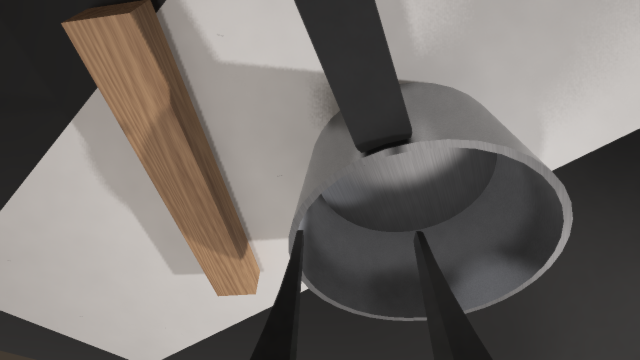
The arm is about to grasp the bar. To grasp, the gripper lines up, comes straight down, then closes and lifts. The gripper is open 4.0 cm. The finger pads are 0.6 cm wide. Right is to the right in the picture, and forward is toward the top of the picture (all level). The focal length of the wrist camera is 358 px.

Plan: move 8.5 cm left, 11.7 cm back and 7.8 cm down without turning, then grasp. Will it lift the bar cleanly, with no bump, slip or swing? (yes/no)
yes

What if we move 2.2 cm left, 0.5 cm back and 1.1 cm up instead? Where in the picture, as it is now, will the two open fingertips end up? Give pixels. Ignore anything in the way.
[240, 266] and [354, 267]

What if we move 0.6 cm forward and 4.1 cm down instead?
[309, 155] and [400, 155]

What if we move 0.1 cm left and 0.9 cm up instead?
[298, 253] and [415, 254]

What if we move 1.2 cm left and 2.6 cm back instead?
[275, 276] and [373, 277]

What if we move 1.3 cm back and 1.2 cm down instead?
[306, 232] and [403, 233]

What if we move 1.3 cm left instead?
[267, 233] and [377, 234]

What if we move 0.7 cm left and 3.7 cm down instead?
[293, 170] and [383, 171]

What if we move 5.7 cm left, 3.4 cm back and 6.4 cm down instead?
[212, 185] and [282, 186]
